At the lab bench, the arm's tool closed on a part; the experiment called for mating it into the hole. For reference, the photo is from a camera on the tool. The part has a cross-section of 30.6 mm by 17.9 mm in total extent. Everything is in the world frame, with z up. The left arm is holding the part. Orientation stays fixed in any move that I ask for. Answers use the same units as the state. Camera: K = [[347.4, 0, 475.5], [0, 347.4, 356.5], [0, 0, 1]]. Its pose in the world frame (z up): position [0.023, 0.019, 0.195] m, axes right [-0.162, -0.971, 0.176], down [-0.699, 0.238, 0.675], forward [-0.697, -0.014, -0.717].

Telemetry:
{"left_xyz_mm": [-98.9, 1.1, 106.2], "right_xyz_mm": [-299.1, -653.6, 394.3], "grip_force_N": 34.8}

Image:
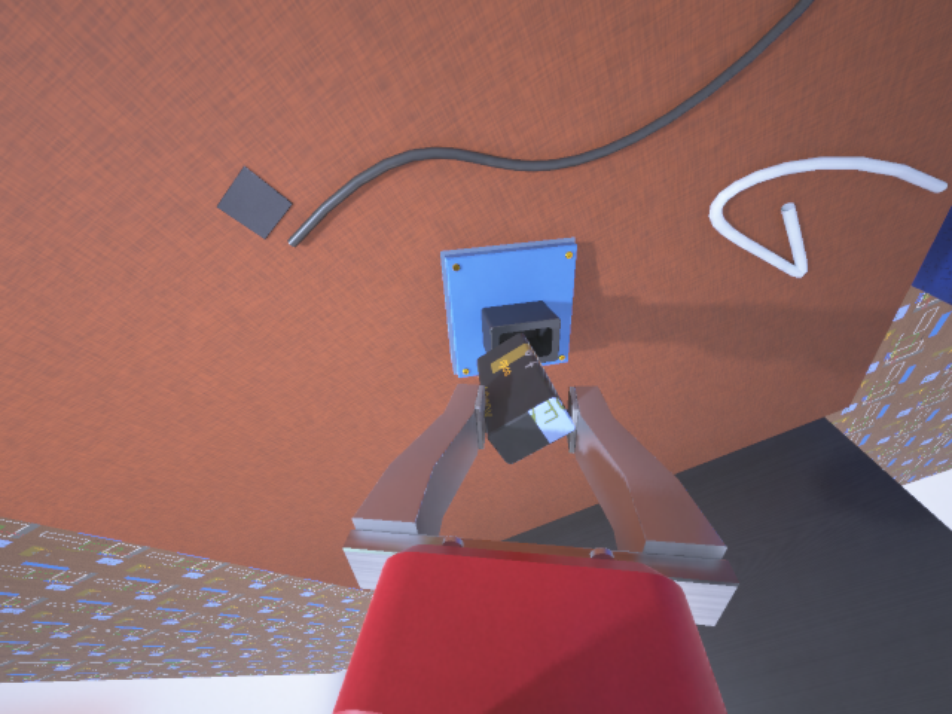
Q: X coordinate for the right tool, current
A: -299.1
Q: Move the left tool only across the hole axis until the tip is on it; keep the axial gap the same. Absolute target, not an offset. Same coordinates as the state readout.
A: [-98.9, -12.9, 105.7]
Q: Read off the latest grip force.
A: 34.8 N
